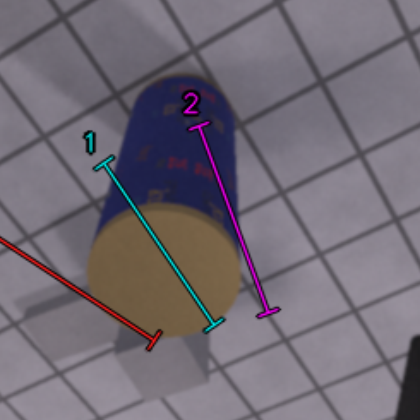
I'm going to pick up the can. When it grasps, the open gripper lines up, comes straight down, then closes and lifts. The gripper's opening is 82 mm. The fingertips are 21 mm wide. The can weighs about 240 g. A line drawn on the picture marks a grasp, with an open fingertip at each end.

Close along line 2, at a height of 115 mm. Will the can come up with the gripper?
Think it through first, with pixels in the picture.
Open fingertips: [199, 126] and [268, 312]
Way in: clear.
The fingers overlap it by 19 mm from their tips.
They meet a corner or a slope.
That's too steep for friction to hold.
Answer: No
